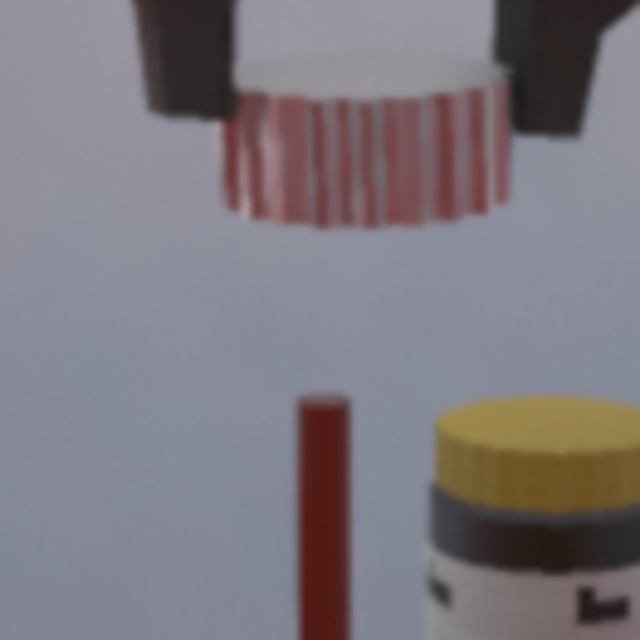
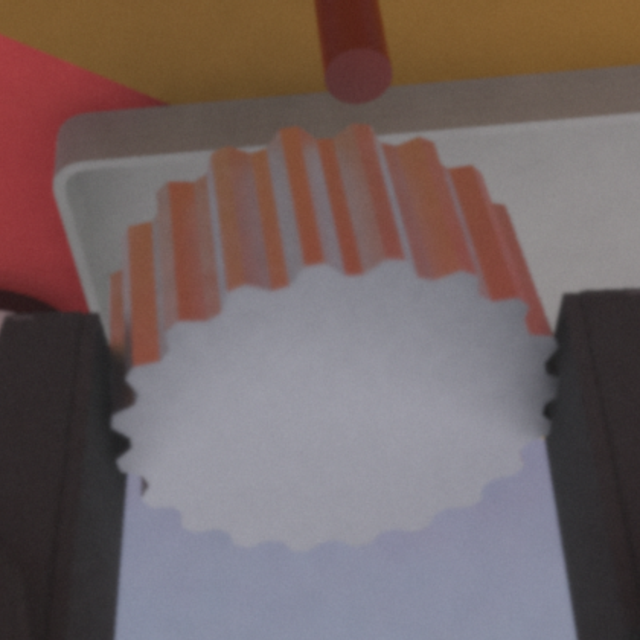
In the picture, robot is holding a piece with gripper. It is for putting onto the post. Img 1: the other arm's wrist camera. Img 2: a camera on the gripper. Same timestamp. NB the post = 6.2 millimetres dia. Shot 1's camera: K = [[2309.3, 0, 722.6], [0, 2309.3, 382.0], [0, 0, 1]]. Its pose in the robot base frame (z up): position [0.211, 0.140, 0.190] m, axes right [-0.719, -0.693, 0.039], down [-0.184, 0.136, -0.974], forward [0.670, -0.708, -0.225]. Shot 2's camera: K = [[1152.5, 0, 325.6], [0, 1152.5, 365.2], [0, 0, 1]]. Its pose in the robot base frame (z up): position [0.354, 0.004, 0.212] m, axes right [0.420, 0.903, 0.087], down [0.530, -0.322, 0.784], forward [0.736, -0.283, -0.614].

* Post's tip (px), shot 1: (323, 399)
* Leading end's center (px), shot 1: (368, 196)
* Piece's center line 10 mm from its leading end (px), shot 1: (365, 109)
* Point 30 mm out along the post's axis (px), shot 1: (323, 135)
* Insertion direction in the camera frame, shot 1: [-0.04, 0.97, 0.23]
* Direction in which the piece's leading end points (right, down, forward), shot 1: [-0.01, 0.96, 0.29]
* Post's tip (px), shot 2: (358, 76)
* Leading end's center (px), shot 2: (316, 291)
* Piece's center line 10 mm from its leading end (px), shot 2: (333, 384)
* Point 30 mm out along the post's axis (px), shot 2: (400, 329)
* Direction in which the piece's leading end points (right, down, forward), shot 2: [-0.14, -0.74, 0.65]
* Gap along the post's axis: 23 mm
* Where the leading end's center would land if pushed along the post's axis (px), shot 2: (296, 109)
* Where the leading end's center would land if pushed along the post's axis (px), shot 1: (367, 390)
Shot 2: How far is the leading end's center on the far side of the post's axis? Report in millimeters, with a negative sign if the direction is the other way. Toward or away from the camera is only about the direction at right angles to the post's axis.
3
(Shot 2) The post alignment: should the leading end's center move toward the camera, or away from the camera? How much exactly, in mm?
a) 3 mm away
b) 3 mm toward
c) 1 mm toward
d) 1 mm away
b
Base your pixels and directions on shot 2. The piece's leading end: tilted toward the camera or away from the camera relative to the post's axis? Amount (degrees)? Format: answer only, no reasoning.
Away, 3 deg
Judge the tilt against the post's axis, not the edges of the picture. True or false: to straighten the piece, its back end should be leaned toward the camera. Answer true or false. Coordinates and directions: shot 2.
false
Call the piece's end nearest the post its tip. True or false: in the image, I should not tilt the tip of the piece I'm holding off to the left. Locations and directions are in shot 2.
True
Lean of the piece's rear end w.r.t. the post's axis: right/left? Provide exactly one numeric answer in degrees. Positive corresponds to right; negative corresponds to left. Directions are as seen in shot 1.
-2
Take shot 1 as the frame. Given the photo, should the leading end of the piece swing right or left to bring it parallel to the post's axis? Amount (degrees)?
Left, 2 deg
